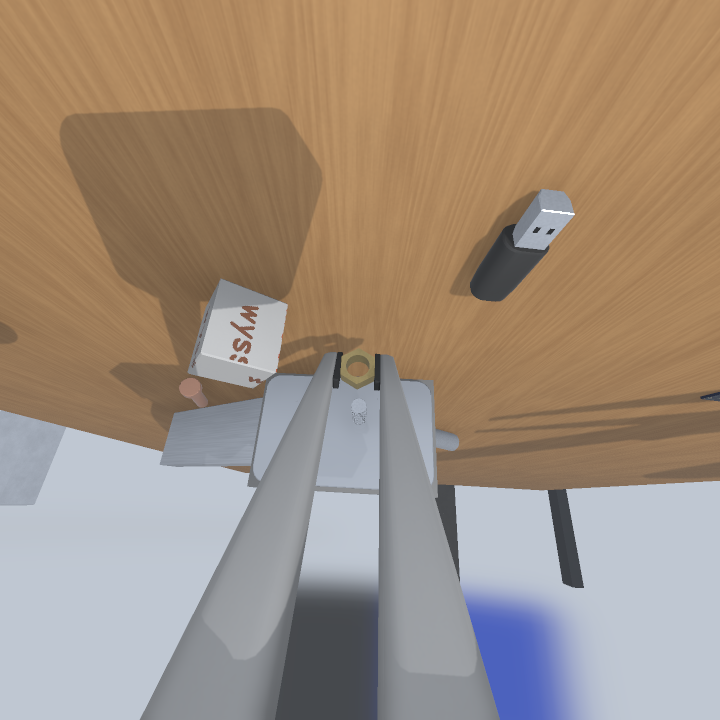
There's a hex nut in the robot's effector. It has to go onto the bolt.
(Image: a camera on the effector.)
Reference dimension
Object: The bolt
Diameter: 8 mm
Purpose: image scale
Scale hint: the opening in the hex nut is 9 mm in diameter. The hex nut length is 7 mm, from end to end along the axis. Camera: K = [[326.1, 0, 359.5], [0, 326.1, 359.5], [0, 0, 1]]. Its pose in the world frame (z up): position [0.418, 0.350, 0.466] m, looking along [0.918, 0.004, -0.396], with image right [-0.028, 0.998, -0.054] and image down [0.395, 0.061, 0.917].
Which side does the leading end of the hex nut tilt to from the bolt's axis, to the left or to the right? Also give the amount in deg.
0 degrees
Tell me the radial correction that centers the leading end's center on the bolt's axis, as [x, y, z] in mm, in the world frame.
[0.0, -0.2, 2.7]
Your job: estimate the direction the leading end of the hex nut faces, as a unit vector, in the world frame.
[1.00, 0.04, 0.00]
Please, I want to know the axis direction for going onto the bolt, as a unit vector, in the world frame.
[1.00, 0.04, 0.00]
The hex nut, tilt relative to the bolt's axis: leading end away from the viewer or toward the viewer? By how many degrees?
0 degrees
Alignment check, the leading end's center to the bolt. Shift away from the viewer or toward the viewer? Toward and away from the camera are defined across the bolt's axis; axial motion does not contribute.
toward
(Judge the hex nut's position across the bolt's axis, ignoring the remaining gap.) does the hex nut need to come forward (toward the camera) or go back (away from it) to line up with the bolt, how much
forward, 3 mm
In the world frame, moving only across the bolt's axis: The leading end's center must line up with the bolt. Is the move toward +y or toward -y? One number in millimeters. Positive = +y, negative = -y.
0
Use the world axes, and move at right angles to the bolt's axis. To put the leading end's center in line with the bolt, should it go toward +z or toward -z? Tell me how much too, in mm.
+z, 3 mm
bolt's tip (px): [358, 405]
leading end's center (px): [358, 372]
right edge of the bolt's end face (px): [366, 405]
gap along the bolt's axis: 40 mm
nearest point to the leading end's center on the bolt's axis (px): [357, 378]
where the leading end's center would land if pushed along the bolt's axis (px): [359, 400]
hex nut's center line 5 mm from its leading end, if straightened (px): [357, 367]
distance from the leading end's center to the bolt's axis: 3 mm
